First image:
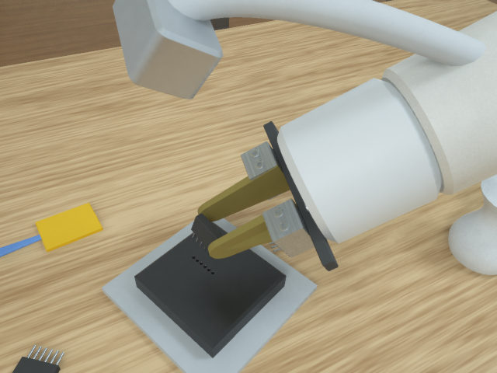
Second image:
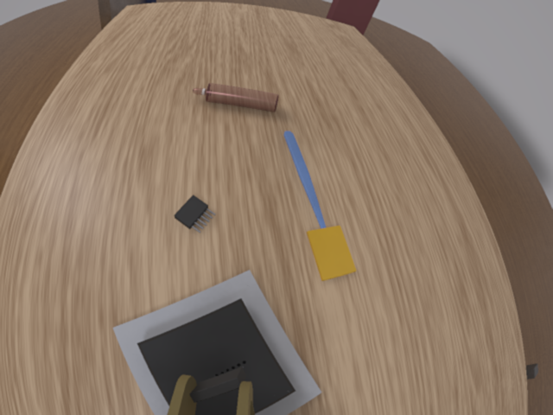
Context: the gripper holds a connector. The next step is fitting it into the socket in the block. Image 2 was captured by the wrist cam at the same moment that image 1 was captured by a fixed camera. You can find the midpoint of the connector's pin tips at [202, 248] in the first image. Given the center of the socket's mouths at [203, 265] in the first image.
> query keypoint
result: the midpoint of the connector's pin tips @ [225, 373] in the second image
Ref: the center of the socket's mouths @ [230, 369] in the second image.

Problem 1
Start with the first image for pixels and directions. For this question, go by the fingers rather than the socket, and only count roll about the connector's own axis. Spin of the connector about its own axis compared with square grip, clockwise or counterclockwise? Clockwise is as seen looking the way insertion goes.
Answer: Counterclockwise
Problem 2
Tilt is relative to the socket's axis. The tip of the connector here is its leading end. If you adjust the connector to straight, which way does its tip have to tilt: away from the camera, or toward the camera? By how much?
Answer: Toward the camera, 10 degrees
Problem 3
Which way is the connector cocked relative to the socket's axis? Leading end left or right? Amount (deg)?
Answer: 13° left
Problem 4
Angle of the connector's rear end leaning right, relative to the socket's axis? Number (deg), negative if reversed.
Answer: 13
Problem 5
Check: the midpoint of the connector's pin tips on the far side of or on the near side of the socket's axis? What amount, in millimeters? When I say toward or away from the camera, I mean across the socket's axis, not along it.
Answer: 3.5 mm to the near side
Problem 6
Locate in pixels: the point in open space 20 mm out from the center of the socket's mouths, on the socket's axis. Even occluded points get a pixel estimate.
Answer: [202, 245]
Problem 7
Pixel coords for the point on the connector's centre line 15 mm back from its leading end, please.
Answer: [208, 235]
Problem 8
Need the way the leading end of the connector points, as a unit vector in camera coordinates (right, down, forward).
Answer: [-0.29, 0.59, 0.75]
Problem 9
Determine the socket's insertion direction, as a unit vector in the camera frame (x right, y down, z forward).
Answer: [-0.05, 0.73, 0.68]
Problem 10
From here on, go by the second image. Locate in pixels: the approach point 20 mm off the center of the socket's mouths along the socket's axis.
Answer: [232, 374]
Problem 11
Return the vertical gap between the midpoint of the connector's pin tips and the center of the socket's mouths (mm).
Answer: 21.6
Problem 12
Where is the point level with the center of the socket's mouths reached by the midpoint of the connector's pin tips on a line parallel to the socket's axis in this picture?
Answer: [224, 368]
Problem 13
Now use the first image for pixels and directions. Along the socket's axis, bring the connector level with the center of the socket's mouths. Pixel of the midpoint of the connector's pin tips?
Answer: [203, 269]
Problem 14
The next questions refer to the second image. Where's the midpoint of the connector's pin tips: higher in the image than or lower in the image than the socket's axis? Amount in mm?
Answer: 0.5 mm higher
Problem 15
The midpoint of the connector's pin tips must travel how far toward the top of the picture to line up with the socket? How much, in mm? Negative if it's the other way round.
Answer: -0.5
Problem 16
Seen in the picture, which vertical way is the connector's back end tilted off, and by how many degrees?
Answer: Down, 11°
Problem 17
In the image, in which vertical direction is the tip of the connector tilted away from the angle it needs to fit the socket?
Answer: Up
